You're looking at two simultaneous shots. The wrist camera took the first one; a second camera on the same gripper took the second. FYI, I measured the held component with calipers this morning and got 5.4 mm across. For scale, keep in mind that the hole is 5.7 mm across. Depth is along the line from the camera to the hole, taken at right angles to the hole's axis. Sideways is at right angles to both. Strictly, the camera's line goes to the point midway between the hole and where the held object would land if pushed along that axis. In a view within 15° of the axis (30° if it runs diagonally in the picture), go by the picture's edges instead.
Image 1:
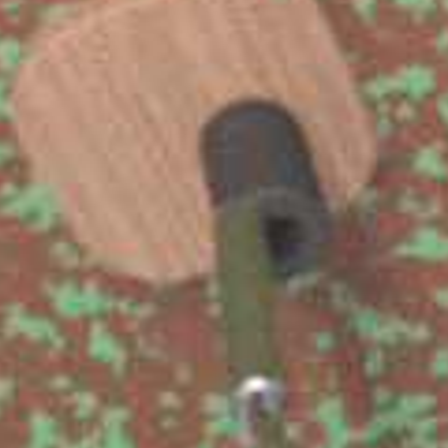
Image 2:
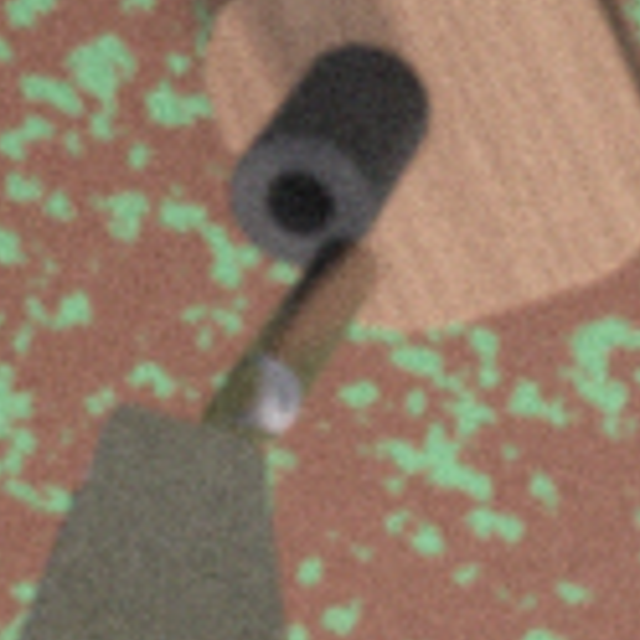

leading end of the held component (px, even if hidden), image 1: [238, 216]
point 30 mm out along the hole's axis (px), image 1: [323, 424]
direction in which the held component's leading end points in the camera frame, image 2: [0.16, -0.24, 0.96]
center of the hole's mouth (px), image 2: [299, 203]
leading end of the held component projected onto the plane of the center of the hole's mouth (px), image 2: [353, 257]
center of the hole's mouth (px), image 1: [276, 239]
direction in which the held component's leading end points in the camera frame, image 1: [-0.20, -0.65, 0.73]

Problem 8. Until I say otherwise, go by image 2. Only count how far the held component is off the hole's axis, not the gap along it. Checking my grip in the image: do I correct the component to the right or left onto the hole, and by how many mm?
Left, 5.7 mm

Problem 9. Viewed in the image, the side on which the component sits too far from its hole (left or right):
Right

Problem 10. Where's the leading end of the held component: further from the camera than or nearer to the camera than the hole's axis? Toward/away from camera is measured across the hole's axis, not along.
further
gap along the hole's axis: 1.8 mm
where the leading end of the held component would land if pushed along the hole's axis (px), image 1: [235, 206]
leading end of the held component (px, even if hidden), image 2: [346, 267]

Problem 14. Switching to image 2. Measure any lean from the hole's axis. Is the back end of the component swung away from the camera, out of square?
No

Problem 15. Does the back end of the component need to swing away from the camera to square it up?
Yes
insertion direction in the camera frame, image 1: [-0.26, -0.55, 0.79]
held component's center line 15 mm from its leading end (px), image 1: [250, 320]
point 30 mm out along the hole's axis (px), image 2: [170, 394]
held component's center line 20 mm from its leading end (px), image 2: [281, 363]

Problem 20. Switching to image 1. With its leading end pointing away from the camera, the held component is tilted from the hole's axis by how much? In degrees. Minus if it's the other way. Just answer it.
-6

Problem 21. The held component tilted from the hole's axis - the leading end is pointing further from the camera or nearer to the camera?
nearer
